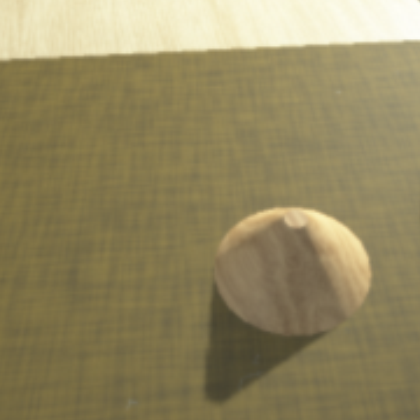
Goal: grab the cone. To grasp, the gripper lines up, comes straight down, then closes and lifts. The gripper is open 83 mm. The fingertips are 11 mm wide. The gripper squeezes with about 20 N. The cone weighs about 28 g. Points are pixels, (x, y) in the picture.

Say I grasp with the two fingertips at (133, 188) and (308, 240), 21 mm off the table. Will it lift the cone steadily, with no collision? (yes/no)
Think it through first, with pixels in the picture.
Way in: a finger hits the cone at (310, 226).
Answer: no
